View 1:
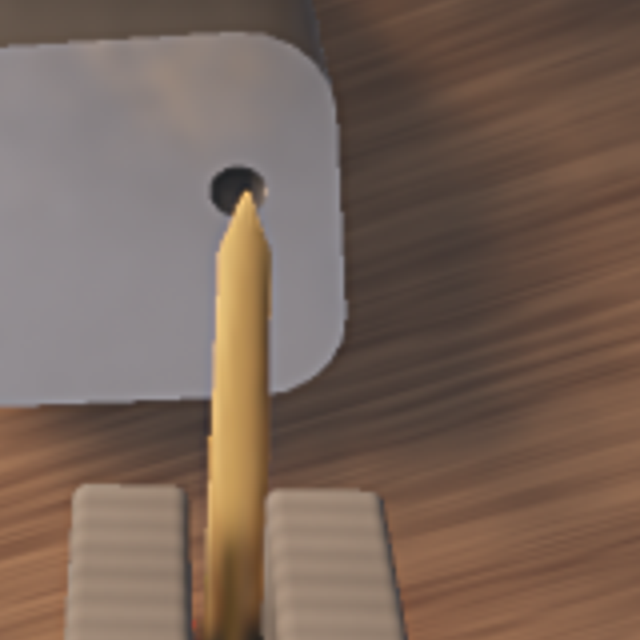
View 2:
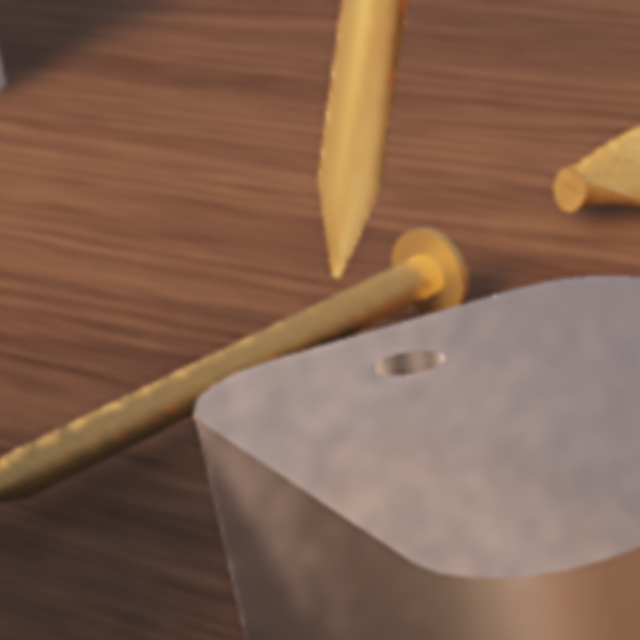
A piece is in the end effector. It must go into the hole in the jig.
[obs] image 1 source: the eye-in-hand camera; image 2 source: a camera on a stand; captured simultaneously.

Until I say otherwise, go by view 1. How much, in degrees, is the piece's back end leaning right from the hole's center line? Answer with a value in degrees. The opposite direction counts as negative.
-5
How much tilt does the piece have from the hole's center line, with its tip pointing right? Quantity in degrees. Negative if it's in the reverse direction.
5
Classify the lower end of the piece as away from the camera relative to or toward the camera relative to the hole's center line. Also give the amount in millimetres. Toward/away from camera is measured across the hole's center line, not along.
Toward, 4 mm
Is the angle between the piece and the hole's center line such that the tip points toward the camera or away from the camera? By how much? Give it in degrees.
Toward, 18°
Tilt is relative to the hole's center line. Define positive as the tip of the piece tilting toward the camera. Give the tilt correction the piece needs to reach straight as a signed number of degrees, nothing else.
-18
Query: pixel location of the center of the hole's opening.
(238, 191)
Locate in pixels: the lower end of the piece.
(247, 195)
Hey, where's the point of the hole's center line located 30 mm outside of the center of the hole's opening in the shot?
(255, 381)
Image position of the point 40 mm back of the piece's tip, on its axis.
(235, 608)
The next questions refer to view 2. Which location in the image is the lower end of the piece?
(336, 275)
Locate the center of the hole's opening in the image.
(408, 363)
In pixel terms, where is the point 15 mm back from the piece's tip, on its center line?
(364, 73)
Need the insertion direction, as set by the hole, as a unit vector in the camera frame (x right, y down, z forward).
[0.10, 0.90, 0.43]
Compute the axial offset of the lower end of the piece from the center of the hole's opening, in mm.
8 mm
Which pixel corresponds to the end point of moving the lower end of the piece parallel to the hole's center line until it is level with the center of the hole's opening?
(356, 375)
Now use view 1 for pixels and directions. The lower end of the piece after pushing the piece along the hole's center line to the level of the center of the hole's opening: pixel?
(242, 153)
